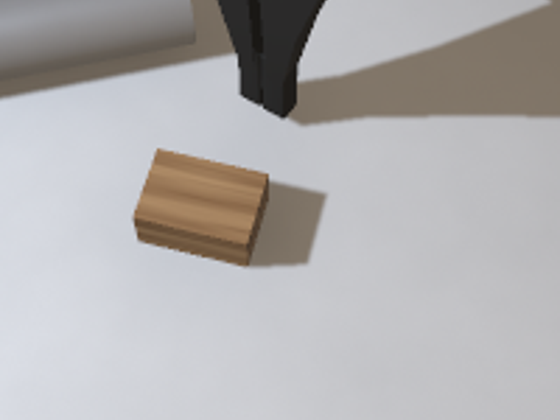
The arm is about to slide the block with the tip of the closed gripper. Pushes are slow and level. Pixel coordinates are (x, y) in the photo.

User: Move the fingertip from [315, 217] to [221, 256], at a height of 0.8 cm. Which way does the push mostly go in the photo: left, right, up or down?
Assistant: left

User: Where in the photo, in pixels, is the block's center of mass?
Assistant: [202, 208]

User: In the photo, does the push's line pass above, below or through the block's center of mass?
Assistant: Below it

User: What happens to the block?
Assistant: It slides, and turns clockwise by about 35° (seen from above).
